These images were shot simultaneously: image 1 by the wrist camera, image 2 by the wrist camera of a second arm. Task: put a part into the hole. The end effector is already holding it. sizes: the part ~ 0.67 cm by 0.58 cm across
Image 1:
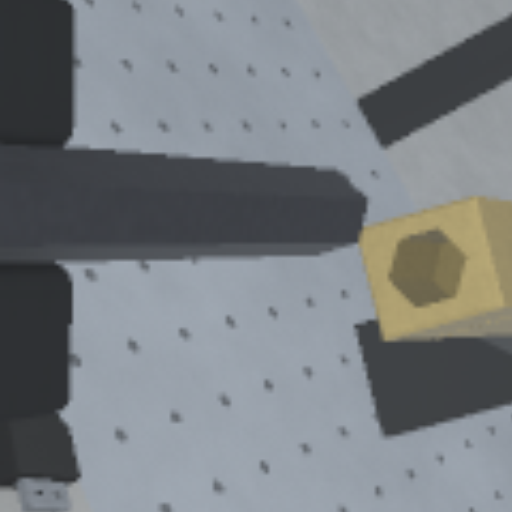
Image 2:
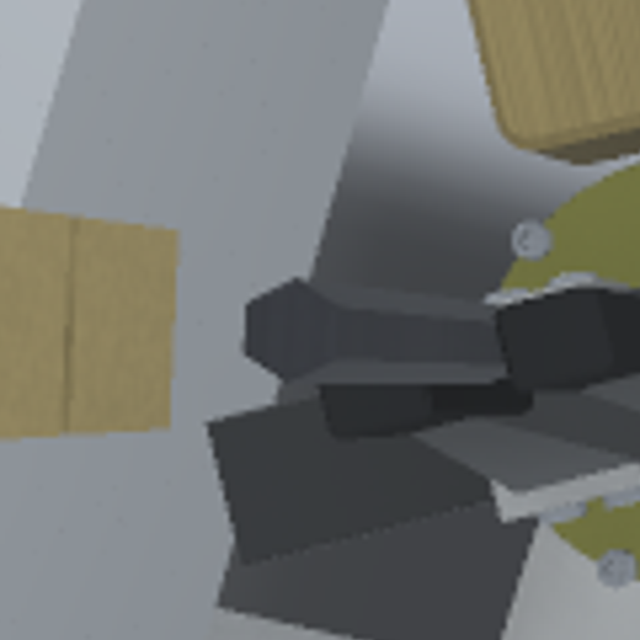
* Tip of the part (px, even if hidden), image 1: (329, 212)
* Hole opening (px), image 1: (427, 268)
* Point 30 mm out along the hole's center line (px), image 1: (203, 255)
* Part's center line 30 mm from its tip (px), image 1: (28, 204)
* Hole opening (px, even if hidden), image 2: (88, 326)
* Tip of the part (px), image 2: (288, 330)
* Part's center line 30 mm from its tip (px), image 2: (461, 341)
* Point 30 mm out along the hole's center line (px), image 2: (349, 335)
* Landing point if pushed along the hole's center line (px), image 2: (159, 325)
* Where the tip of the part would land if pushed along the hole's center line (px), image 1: (418, 223)
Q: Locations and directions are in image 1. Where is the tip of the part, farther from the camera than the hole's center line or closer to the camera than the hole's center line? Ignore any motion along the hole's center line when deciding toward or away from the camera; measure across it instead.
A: Farther
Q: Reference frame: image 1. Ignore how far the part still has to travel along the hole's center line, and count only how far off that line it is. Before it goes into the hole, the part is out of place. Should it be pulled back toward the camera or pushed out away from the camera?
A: Pulled back
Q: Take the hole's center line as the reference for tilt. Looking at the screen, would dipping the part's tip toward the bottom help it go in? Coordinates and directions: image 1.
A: Yes
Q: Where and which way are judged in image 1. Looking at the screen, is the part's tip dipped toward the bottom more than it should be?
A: No
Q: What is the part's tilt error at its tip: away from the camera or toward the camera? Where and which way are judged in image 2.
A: The tip is off by 2.8° toward the camera.
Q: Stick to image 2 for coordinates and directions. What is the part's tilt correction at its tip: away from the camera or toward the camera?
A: The tip needs 2.8° away from the camera.
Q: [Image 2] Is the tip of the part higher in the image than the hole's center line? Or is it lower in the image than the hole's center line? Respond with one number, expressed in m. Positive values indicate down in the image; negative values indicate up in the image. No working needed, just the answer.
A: 0.000
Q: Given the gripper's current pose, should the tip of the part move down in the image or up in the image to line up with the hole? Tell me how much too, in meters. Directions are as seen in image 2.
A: 0.000 m
